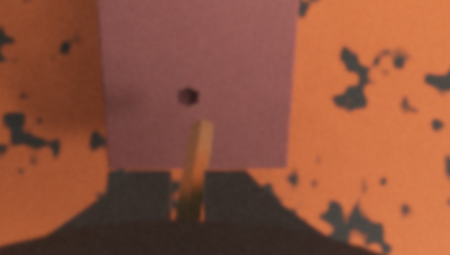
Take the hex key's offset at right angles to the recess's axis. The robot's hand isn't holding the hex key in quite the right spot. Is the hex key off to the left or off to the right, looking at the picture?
It's off to the right.
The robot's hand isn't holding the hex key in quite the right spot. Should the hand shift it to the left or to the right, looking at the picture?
It should shift it to the left.
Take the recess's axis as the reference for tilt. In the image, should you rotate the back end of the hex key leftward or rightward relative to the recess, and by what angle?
Rightward, 6°
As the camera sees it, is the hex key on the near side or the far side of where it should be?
the near side
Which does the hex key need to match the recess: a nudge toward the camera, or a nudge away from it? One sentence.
It needs a nudge away from the camera.
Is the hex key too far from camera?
No
